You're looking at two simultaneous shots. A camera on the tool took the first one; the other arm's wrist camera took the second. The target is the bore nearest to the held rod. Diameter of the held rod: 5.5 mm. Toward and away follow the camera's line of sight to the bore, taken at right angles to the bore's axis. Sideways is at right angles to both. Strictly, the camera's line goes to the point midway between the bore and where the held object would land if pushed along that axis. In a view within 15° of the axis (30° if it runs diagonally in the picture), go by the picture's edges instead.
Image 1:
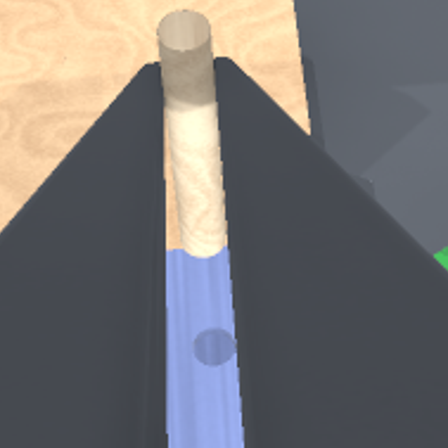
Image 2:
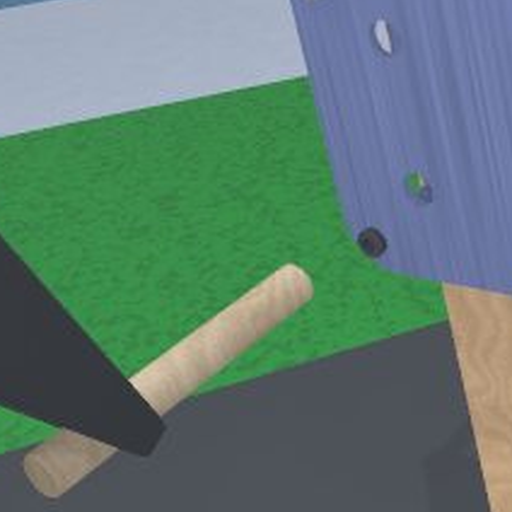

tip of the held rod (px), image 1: (203, 239)
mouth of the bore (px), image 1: (214, 346)
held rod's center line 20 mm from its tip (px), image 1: (194, 138)
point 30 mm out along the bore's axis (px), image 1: (201, 220)
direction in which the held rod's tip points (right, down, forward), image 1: [0.02, 0.68, 0.73]
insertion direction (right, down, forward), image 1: [0.02, 0.68, 0.73]
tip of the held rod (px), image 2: (298, 281)
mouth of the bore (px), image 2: (417, 190)
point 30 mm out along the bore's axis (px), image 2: (275, 298)
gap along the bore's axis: 25.8 mm
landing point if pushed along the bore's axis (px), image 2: (417, 190)
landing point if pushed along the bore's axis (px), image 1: (214, 346)
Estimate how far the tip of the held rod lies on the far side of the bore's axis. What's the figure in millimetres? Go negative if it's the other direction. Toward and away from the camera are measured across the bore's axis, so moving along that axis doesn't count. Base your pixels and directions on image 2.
0.1
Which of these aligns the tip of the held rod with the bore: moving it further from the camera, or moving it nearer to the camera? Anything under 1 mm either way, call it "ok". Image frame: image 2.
ok
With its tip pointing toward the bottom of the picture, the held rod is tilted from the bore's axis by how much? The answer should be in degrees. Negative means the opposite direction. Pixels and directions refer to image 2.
0
